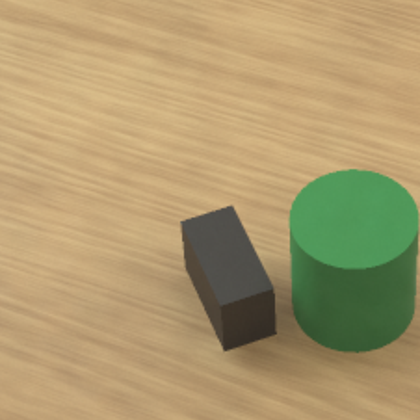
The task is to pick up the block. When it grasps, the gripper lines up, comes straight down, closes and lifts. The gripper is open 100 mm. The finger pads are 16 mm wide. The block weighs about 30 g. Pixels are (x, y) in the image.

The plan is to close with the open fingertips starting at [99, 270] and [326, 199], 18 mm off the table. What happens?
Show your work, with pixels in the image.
Way in: clear.
The fingers overlap it by 12 mm from their tips.
Width at the pads: 22 mm
Once gripped, the pads press on it head-on.
Weight: about 30 g
Center of mass: [228, 277], 20 mm horizontally from the middle of where it's gripped
The pads can hold that.
Answer: It's held firmly, and lifts cleanly.
